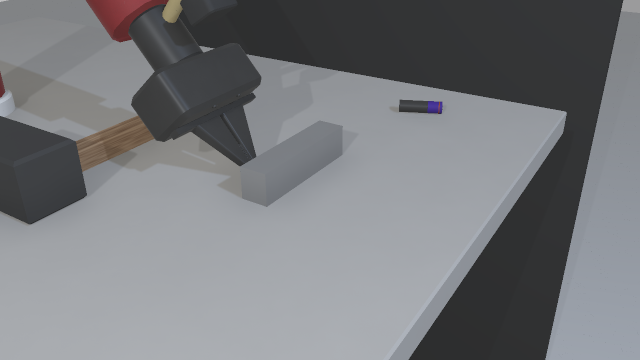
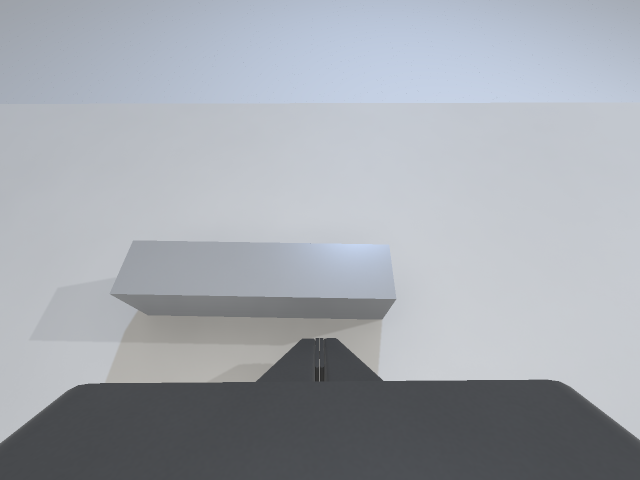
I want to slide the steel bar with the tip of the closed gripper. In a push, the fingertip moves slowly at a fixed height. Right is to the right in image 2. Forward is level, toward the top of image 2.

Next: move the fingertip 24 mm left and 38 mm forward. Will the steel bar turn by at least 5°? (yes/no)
yes

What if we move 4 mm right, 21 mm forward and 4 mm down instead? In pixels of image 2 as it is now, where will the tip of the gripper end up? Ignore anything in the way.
(327, 302)

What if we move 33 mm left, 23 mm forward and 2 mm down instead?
(253, 297)

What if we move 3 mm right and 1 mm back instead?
(326, 348)

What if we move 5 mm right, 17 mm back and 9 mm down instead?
(330, 390)

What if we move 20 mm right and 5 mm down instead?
(362, 347)
